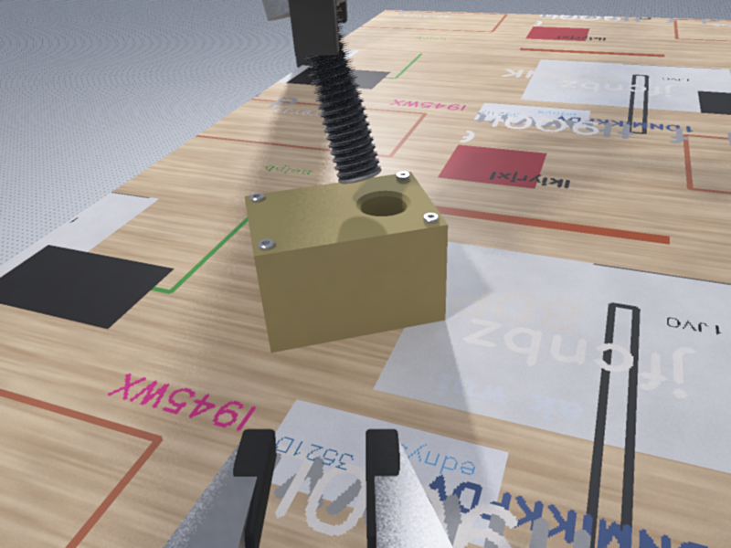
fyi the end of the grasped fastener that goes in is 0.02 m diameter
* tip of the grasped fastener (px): (360, 176)
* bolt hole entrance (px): (383, 203)
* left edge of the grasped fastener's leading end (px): (339, 182)
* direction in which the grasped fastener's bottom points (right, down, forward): [0.25, 0.90, 0.35]
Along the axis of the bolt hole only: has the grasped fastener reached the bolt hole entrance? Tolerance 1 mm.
no
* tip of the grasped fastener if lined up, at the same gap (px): (382, 176)
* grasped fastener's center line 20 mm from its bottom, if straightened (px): (357, 132)
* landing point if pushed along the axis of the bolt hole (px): (361, 203)
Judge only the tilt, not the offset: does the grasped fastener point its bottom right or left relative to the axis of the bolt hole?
right
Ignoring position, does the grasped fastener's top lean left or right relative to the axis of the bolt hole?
left
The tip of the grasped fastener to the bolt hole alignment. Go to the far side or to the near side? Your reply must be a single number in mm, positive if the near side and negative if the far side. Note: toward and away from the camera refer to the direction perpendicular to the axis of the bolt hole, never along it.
1
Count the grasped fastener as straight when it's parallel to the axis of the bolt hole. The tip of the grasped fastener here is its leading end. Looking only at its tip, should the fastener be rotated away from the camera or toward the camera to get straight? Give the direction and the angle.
Away from the camera, 13°
